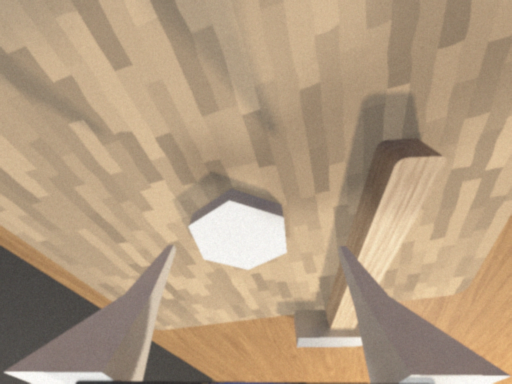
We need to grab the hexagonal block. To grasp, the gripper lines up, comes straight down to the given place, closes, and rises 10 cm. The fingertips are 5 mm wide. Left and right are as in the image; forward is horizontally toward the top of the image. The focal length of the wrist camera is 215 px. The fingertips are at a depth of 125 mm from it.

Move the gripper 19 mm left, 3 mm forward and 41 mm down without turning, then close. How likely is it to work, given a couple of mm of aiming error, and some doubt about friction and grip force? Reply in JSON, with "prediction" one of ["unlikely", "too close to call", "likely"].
{"prediction": "unlikely"}

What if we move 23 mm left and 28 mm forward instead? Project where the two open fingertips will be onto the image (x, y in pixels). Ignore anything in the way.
(116, 211) and (304, 212)
